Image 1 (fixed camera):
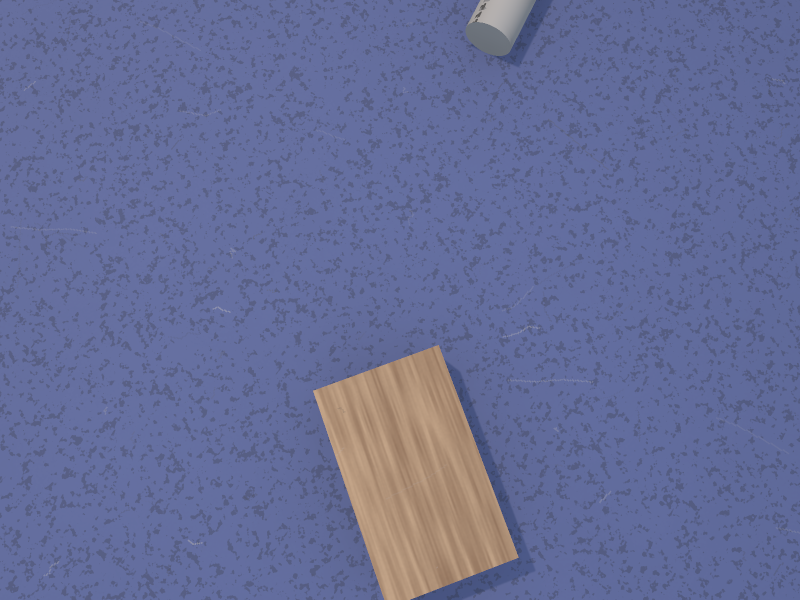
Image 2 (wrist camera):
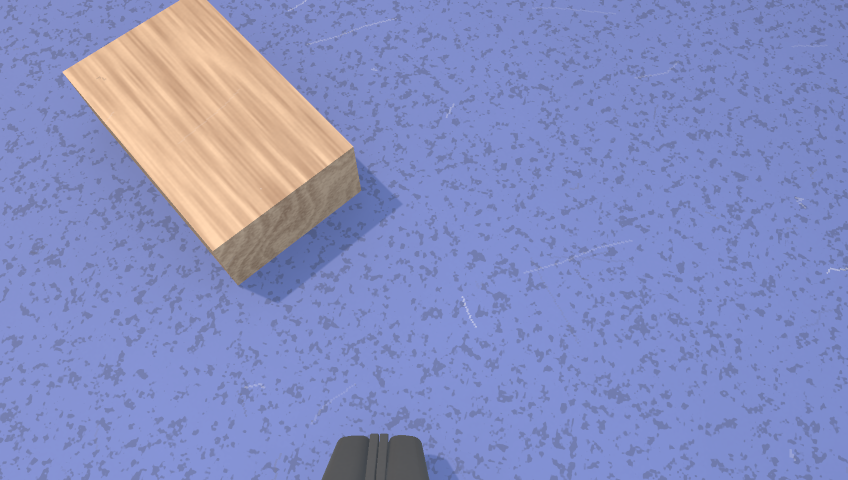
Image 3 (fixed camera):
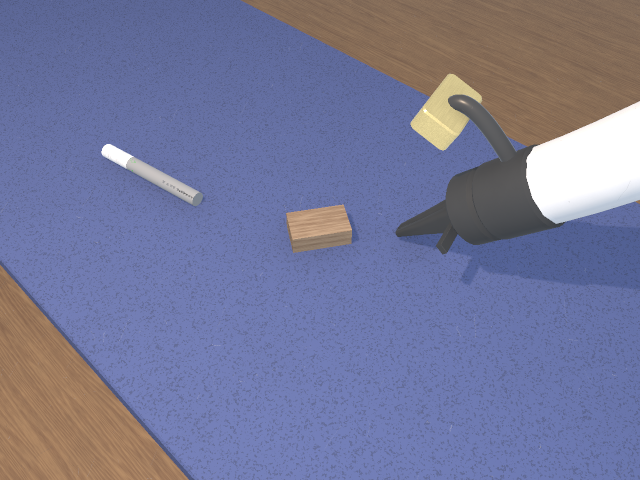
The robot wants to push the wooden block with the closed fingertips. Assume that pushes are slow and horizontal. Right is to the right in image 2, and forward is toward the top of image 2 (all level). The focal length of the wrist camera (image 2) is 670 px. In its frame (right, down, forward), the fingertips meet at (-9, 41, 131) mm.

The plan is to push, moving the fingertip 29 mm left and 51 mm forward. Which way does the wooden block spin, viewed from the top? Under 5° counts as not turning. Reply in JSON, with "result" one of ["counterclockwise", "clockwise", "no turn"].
{"result": "no turn"}
